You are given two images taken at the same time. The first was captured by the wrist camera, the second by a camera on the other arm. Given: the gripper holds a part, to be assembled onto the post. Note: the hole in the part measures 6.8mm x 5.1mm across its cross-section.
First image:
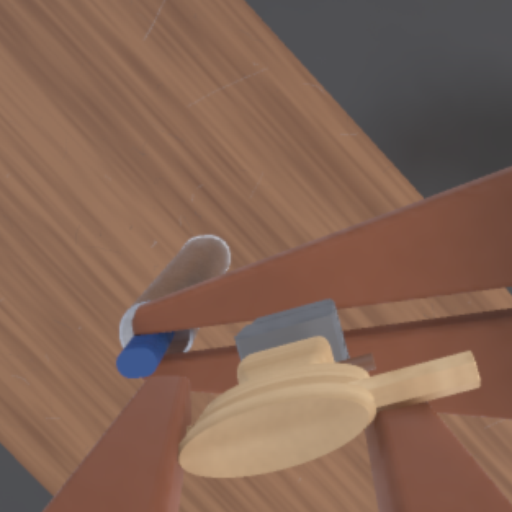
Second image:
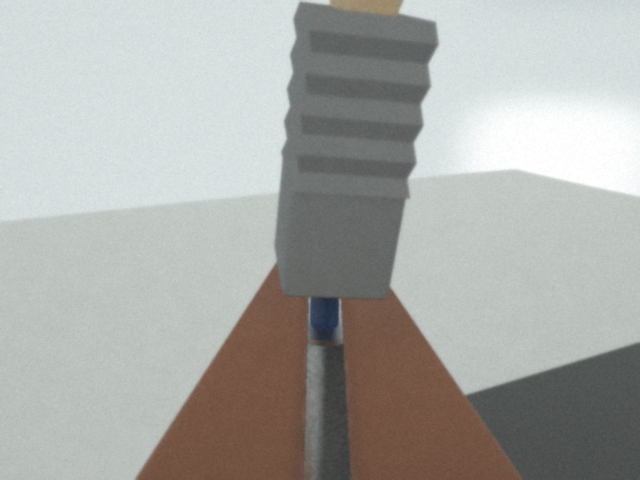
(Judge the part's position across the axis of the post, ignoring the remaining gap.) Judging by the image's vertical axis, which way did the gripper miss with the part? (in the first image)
Up

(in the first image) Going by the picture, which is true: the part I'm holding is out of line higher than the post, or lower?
higher

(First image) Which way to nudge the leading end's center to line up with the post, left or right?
Left

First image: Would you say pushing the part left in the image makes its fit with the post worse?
No

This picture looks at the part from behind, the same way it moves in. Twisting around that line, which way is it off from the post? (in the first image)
Counterclockwise.

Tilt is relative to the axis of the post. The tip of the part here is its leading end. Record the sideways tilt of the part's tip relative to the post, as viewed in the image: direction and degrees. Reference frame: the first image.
Right, 2°

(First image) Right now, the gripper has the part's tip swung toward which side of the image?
Right

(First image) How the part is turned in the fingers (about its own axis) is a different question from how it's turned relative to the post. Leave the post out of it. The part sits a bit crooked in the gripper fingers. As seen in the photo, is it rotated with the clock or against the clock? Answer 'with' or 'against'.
against

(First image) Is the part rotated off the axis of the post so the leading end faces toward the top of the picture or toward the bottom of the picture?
Down

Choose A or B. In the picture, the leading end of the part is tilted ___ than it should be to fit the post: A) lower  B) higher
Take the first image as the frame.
A
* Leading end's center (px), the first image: (302, 342)
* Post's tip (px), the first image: (136, 363)
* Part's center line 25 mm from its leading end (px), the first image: (295, 365)
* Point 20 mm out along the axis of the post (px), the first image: (112, 399)
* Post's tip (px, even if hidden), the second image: (324, 196)
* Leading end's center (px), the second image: (327, 271)
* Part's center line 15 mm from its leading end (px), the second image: (345, 134)
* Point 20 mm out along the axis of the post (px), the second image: (325, 54)
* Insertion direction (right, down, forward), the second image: [0.00, 0.91, 0.42]
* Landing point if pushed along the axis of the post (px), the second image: (327, 278)
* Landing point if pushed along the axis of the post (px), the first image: (302, 341)
